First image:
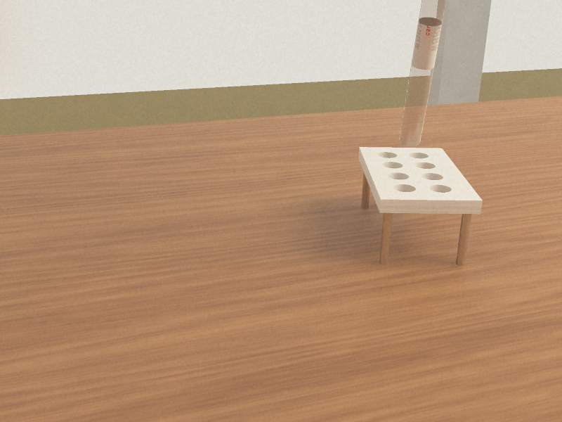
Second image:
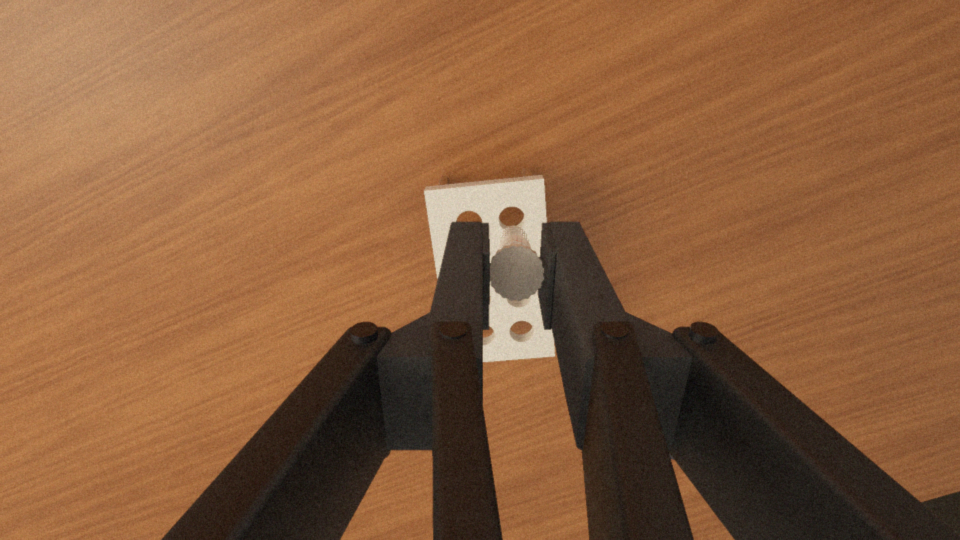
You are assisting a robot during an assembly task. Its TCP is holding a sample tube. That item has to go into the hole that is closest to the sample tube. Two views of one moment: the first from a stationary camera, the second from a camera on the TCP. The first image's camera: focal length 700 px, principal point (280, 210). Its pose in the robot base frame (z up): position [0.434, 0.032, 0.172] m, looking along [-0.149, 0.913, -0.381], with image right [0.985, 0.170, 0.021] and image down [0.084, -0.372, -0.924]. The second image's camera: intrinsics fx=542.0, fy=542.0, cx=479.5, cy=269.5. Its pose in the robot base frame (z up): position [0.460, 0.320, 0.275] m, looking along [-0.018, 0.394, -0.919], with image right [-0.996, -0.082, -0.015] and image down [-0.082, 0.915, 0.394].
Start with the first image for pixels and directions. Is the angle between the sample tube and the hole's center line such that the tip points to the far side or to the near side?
Far side
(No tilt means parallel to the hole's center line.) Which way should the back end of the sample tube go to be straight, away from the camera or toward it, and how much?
Away from the camera, 14 degrees.
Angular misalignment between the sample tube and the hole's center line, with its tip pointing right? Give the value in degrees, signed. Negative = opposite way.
-4
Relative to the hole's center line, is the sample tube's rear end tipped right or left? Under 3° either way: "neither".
Right
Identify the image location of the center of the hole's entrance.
(404, 188)
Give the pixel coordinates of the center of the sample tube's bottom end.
(409, 141)
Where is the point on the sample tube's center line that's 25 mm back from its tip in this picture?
(416, 99)
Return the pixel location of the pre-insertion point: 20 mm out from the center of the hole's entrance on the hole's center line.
(407, 152)
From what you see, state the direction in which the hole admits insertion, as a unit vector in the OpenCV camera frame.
[-0.02, 0.92, 0.38]
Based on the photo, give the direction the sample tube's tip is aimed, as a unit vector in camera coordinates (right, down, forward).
[-0.04, 0.80, 0.60]
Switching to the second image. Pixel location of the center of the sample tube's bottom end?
(513, 238)
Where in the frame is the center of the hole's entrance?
(511, 219)
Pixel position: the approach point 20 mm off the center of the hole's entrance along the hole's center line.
(513, 233)
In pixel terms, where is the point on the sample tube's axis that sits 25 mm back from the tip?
(514, 245)
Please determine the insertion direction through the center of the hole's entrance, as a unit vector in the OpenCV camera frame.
[0.02, -0.39, 0.92]
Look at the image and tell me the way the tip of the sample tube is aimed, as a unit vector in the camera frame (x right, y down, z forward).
[0.06, -0.15, 0.99]
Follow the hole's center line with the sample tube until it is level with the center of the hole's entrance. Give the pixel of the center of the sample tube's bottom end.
(511, 219)
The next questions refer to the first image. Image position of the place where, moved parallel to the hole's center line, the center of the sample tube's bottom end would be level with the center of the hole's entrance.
(405, 188)
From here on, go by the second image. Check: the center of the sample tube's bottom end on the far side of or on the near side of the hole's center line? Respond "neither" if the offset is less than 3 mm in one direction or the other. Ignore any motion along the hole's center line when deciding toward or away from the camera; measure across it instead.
neither
